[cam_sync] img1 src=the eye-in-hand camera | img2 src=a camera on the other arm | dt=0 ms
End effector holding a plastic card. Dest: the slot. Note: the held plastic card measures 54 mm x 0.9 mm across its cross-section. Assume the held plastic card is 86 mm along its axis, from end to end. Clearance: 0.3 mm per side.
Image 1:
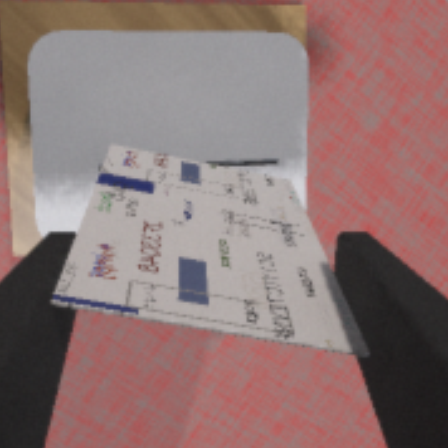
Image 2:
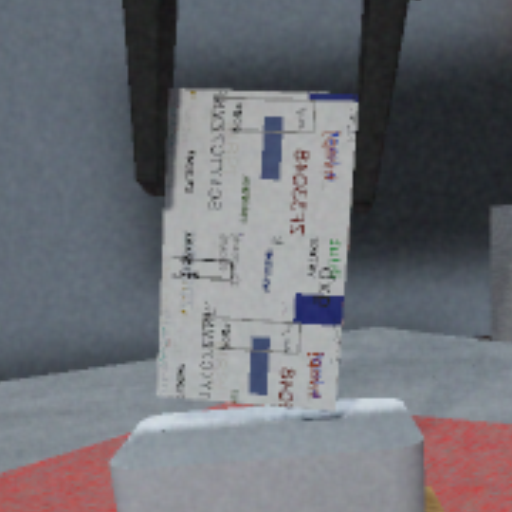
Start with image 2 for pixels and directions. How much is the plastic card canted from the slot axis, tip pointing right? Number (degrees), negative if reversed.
-9
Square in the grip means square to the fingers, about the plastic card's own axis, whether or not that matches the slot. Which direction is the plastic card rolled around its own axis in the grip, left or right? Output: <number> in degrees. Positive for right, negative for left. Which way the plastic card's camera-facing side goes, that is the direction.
-12
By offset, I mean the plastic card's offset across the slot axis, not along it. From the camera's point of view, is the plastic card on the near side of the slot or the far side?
The near side.
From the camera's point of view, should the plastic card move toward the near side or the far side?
Toward the far side.
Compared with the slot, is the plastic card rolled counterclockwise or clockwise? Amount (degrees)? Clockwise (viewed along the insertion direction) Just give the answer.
Clockwise, 12 degrees
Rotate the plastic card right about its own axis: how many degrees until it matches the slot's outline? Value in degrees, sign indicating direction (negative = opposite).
12
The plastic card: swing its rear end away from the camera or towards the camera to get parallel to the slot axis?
Towards
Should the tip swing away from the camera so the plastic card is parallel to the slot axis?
Yes
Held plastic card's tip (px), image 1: [202, 163]
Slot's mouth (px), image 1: [190, 166]
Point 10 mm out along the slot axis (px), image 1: [196, 171]
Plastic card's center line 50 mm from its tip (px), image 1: [207, 236]
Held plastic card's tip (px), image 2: [245, 403]
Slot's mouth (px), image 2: [255, 423]
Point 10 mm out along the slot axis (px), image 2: [251, 390]
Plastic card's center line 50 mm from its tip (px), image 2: [255, 227]
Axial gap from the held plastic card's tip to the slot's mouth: 6.5 mm
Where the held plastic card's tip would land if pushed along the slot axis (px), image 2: [247, 425]
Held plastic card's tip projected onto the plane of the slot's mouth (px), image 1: [198, 160]
